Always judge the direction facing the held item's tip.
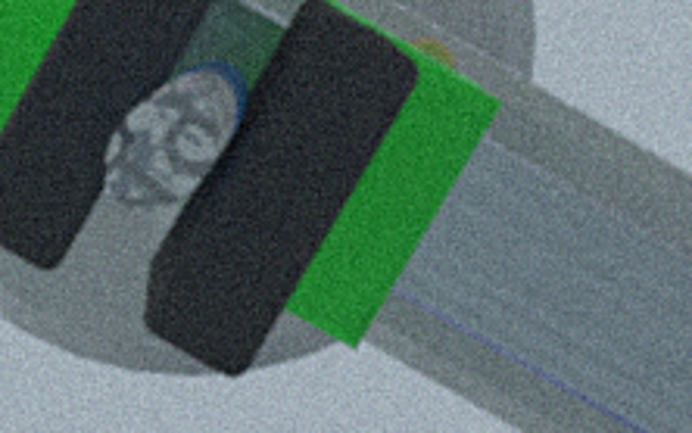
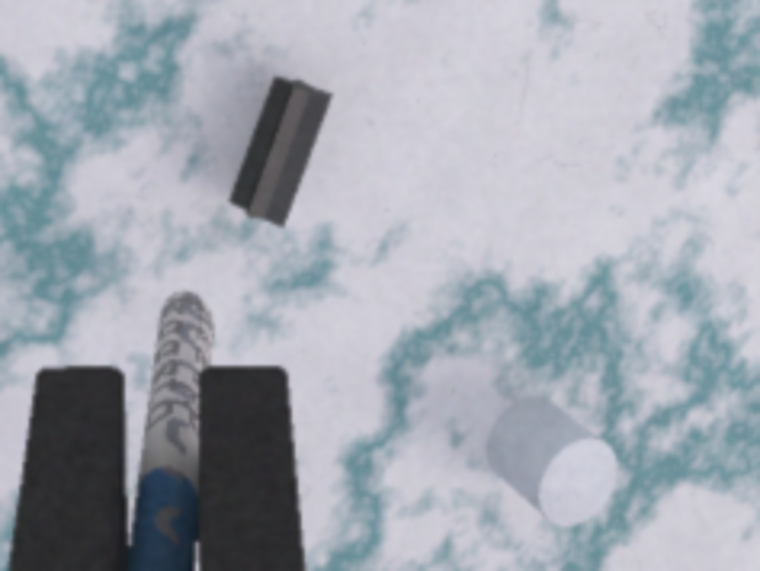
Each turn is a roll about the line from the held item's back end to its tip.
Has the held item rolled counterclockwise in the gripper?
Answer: No
